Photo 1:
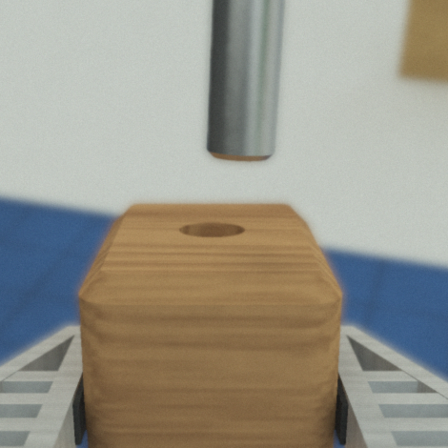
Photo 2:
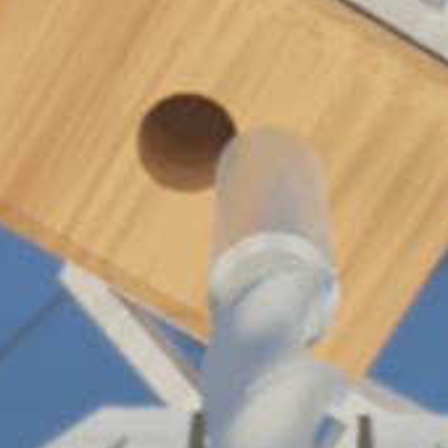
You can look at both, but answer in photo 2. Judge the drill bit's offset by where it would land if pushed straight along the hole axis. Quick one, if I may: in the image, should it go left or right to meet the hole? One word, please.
left
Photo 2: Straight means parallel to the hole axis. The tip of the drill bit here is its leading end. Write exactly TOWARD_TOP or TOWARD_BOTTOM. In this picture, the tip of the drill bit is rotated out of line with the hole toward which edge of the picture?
TOWARD_BOTTOM
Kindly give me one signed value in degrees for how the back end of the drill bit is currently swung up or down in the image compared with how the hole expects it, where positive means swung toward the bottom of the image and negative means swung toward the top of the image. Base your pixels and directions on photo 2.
-2°
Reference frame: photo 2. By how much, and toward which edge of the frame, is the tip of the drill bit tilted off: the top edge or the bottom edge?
2° toward the bottom edge
